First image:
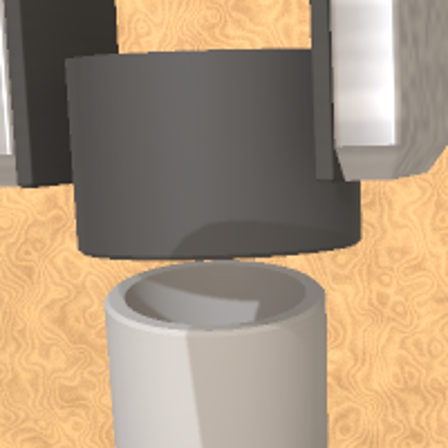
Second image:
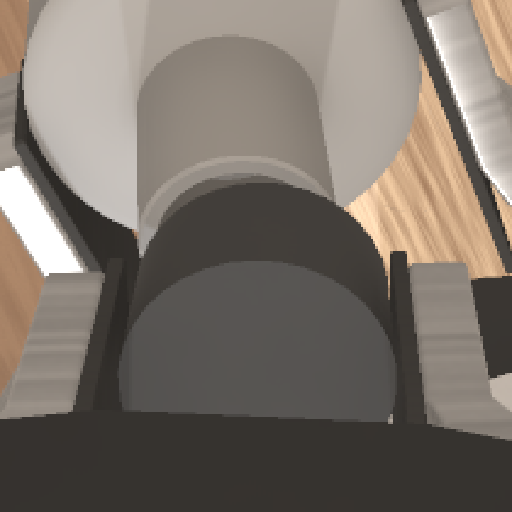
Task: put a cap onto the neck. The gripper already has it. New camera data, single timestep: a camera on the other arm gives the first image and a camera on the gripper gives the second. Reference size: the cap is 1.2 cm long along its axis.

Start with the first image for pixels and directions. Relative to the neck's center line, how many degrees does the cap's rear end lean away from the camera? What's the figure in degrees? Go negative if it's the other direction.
+13

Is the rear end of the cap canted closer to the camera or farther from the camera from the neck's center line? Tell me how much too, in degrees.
13° farther

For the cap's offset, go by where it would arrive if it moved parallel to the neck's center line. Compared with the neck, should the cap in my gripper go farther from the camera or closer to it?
It should go farther from the camera.

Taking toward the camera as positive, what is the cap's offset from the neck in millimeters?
2.3 mm
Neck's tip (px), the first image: (215, 293)
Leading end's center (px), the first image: (221, 247)
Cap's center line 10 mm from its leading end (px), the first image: (213, 85)
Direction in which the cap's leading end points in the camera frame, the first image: [0.03, 0.98, 0.20]
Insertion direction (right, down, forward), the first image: [0.01, 0.91, 0.41]
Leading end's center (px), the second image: (262, 294)
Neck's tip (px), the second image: (239, 240)
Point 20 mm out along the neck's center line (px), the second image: (258, 440)
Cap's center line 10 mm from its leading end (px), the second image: (258, 369)
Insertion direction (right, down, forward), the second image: [-0.12, -0.60, 0.79]
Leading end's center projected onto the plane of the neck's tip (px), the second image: (259, 260)
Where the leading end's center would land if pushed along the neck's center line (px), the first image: (223, 304)

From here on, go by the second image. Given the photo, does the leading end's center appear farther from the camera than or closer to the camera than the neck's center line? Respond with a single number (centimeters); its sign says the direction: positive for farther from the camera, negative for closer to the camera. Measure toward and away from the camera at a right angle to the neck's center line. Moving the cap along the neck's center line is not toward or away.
+0.20

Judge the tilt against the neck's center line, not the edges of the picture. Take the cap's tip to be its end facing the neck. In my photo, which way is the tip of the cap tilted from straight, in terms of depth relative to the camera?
Away from the camera
